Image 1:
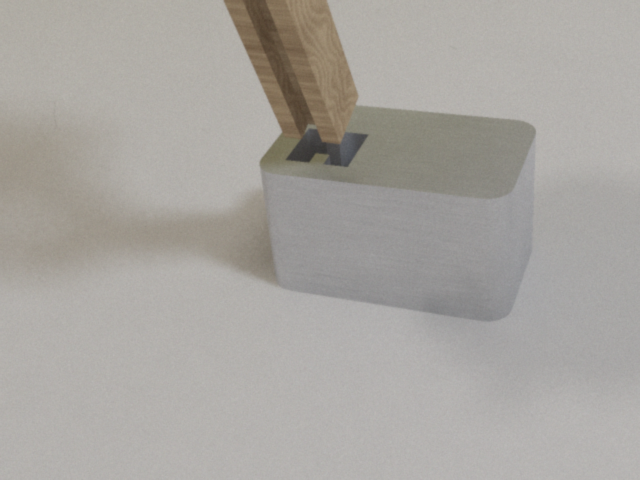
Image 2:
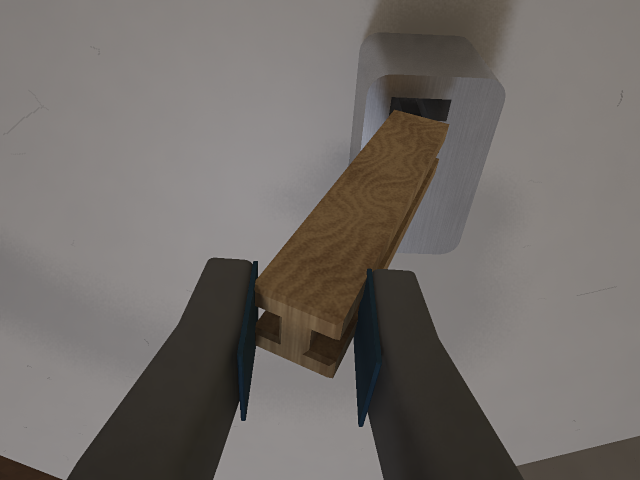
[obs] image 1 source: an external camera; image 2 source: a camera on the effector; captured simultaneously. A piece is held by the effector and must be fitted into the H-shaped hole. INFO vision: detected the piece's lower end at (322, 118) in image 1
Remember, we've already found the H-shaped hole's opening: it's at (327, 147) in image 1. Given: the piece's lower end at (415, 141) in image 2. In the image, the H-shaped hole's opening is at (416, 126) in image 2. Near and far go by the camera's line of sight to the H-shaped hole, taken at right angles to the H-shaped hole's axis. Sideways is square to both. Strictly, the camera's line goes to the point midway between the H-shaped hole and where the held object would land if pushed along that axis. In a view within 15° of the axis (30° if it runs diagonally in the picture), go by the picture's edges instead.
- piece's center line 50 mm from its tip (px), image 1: (278, 5)
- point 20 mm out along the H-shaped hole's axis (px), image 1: (322, 91)
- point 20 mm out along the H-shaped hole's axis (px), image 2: (425, 154)
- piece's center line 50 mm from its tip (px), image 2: (367, 218)
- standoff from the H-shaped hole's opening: 11 mm
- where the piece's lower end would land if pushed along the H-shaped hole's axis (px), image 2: (411, 125)
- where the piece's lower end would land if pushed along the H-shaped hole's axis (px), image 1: (325, 149)
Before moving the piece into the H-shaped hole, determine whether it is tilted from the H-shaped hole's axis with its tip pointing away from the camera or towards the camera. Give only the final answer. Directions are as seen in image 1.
away
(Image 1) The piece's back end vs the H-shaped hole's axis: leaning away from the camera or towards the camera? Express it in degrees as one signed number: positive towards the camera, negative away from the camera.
21.6
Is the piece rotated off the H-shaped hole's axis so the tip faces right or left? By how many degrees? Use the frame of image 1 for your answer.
right, 10.3°
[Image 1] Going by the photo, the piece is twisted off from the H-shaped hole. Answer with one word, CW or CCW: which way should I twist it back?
CCW
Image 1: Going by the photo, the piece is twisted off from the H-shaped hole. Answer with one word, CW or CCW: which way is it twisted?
CW
